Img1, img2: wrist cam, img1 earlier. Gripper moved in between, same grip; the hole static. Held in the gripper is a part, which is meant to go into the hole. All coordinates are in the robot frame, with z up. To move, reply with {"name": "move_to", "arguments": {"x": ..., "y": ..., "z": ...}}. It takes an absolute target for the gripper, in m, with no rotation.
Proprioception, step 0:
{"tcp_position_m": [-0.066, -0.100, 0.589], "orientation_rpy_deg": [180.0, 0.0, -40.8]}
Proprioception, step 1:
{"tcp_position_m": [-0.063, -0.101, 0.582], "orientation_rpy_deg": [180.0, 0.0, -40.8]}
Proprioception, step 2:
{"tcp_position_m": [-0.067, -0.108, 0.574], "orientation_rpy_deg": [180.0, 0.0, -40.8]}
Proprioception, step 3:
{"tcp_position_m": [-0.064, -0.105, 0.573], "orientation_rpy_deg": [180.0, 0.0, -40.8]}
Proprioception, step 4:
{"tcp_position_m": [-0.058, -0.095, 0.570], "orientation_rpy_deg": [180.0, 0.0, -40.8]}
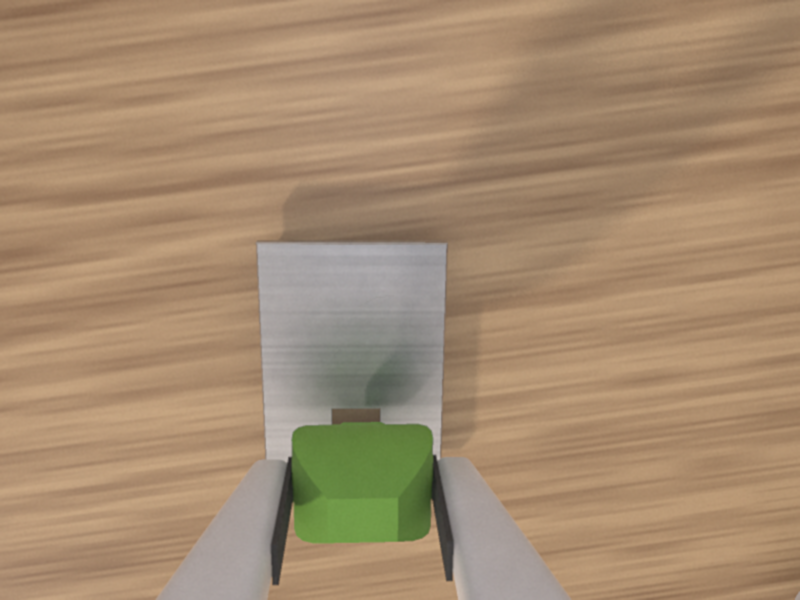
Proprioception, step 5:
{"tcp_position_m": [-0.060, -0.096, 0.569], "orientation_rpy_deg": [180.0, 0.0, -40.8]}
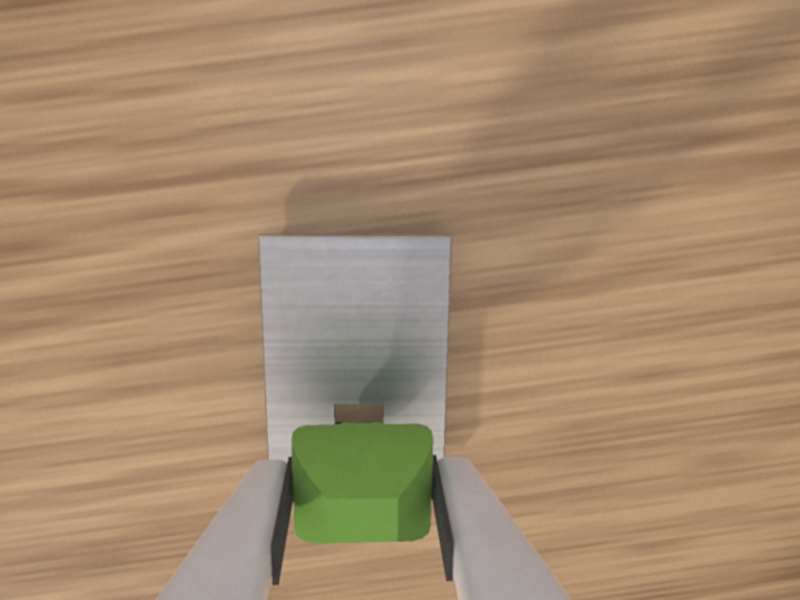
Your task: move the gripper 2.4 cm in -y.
{"name": "move_to", "arguments": {"x": -0.060, "y": -0.120, "z": 0.569}}
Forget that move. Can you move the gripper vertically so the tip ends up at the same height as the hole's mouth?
{"name": "move_to", "arguments": {"x": -0.060, "y": -0.096, "z": 0.566}}
